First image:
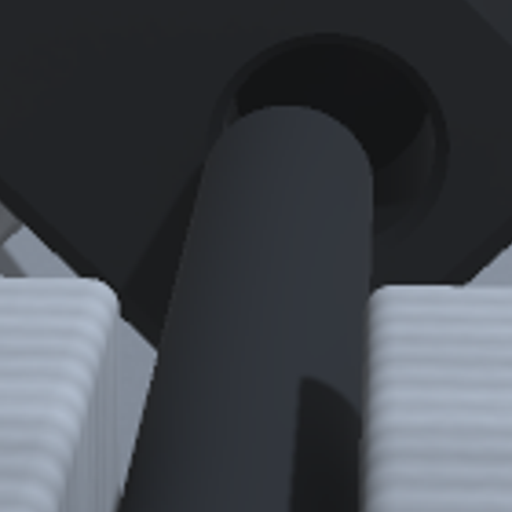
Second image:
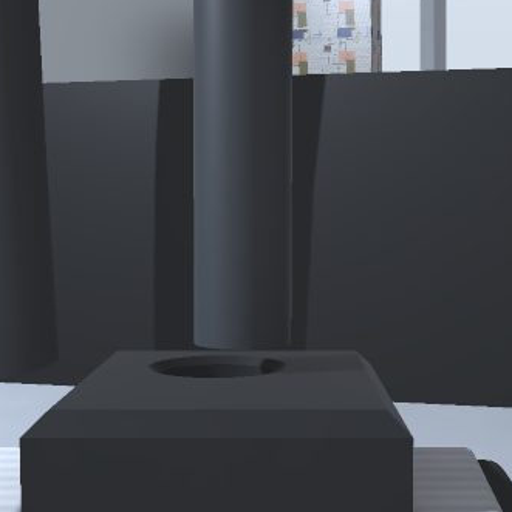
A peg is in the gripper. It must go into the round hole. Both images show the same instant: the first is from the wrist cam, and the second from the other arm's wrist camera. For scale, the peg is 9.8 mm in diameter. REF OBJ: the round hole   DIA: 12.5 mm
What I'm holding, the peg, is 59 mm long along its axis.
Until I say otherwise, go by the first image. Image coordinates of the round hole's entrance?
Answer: (327, 150)

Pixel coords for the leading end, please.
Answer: (287, 187)

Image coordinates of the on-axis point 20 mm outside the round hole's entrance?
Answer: (317, 281)

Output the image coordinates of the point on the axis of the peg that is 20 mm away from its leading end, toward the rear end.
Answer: (267, 327)

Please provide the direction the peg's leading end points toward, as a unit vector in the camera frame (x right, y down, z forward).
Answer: [0.01, -0.21, 0.98]

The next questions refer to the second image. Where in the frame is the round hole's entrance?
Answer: (217, 365)

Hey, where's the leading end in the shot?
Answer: (242, 342)

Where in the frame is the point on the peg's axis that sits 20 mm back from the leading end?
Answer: (242, 144)

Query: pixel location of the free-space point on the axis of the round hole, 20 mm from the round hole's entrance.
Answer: (216, 169)

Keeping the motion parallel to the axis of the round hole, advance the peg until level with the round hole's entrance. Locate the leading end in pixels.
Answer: (242, 366)

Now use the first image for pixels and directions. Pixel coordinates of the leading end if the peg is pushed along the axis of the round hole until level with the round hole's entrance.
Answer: (289, 172)

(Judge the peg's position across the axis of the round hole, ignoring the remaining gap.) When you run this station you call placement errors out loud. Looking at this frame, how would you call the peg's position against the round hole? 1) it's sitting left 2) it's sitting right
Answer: 1

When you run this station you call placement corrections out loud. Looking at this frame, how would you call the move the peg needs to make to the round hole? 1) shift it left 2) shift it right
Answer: 2

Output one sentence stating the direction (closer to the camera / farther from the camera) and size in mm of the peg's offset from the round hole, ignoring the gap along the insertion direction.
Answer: The peg is 1.6 mm farther from the camera.

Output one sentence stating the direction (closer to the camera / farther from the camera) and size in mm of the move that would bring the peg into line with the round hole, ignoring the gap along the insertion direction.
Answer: Move it 1.6 mm closer to the camera.

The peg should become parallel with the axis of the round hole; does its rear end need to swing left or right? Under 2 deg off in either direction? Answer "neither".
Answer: neither
